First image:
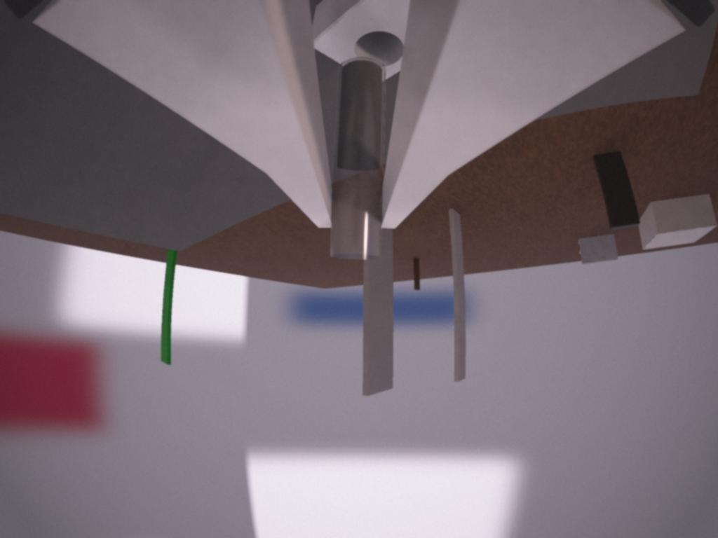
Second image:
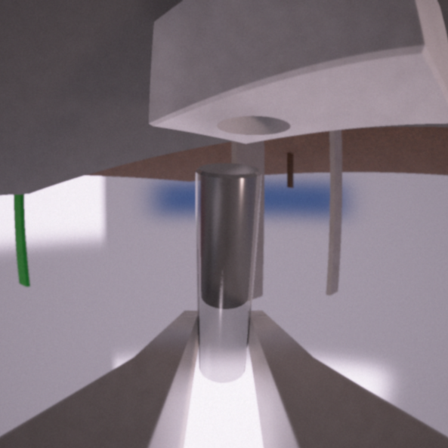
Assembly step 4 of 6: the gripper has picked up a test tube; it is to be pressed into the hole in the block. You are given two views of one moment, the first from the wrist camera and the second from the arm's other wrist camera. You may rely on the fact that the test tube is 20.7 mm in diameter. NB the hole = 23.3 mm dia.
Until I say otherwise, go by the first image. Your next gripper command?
Swing the test tube's rear end 3° right and 19° towards the camera, pivoting on its leading end. Move the test tube 7.8 mm right. Then slide it straight in.
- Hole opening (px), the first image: (379, 49)
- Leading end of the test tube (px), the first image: (362, 67)
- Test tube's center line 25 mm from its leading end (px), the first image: (360, 116)
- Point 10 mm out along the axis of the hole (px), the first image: (379, 62)
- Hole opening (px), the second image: (253, 126)
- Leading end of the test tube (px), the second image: (228, 168)
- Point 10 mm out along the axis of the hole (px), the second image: (253, 156)
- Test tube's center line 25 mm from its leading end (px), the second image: (226, 240)
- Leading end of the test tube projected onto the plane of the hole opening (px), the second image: (228, 125)
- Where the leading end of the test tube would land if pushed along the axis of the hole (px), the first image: (362, 48)
